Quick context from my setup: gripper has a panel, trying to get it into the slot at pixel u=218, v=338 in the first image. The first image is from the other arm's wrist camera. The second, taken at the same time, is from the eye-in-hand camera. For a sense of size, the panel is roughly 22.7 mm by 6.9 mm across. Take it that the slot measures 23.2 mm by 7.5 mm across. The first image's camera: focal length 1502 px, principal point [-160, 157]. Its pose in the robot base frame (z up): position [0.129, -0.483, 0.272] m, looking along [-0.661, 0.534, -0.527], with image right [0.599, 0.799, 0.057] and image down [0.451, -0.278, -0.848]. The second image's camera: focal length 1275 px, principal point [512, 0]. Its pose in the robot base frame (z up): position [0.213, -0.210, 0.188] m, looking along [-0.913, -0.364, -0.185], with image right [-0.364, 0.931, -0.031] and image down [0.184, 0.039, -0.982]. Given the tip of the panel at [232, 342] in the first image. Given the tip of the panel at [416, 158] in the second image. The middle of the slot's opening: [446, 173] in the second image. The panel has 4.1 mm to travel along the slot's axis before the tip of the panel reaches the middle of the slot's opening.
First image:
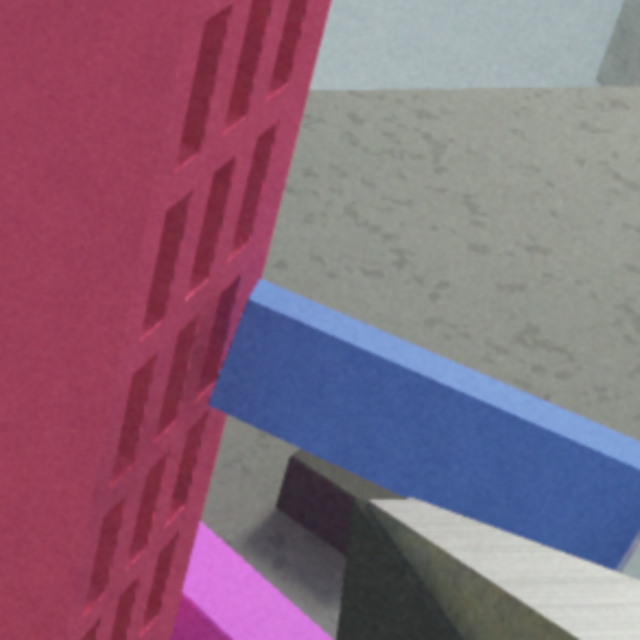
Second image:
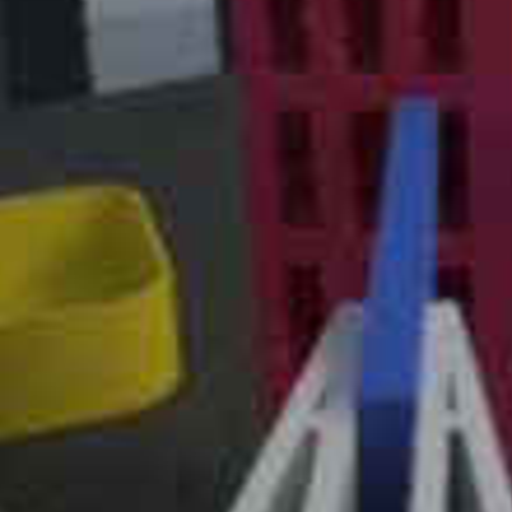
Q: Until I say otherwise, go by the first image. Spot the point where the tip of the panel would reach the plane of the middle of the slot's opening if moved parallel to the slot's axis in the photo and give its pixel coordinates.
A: [210, 331]
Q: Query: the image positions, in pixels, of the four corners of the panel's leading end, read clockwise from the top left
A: [259, 278], [218, 384], [206, 405], [247, 298]
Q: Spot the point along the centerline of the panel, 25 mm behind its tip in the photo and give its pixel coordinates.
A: [380, 408]
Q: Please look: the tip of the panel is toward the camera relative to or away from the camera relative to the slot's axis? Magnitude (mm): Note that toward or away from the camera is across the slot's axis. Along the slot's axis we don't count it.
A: toward, 6 mm
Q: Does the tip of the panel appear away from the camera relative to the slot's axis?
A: no
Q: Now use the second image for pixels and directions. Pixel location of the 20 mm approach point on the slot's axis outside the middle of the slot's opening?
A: [423, 211]
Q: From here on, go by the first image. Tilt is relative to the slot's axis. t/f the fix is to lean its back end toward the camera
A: true
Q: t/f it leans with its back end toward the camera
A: false
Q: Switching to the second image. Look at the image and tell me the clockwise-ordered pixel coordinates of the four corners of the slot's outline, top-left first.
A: [423, 111], [464, 111], [469, 234], [428, 233]
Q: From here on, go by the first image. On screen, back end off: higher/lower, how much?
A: Higher, 2°
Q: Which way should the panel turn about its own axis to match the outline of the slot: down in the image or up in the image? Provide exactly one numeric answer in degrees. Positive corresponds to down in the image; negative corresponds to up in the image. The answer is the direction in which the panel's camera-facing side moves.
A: +3
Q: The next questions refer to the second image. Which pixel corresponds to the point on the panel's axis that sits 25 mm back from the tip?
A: [411, 219]
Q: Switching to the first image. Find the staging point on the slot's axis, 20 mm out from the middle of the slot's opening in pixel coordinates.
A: [328, 392]
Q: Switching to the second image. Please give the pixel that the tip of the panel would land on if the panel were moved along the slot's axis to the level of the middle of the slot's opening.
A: [421, 151]
